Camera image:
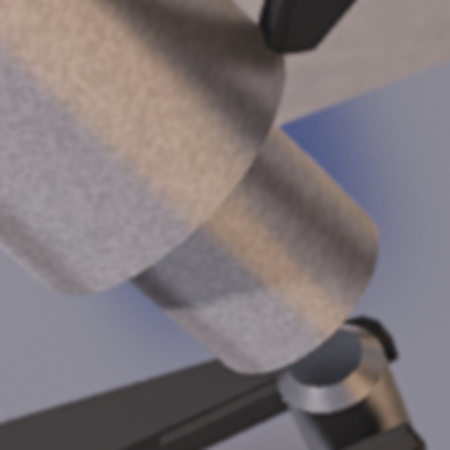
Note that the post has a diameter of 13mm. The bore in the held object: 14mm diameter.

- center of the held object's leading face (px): (294,288)
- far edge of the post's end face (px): (313,331)
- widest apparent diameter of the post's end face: 77 px
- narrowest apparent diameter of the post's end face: 57 px
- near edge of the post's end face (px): (337,384)
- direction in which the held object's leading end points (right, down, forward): [0.71, 0.58, 0.40]
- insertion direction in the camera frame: [0.42, 0.65, 0.63]
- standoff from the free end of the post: 11.0 mm
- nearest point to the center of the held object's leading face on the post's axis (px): (298,298)
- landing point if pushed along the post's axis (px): (321,348)

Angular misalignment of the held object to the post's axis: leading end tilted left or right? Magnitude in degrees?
19° right

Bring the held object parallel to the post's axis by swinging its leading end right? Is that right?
no

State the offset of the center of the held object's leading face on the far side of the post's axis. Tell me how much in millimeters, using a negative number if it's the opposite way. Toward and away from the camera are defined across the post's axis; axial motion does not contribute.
+1.5

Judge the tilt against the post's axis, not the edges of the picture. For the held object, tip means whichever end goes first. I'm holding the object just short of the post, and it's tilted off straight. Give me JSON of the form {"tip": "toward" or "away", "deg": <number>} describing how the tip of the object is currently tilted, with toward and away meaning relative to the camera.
{"tip": "toward", "deg": 11}

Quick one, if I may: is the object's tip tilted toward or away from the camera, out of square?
Toward
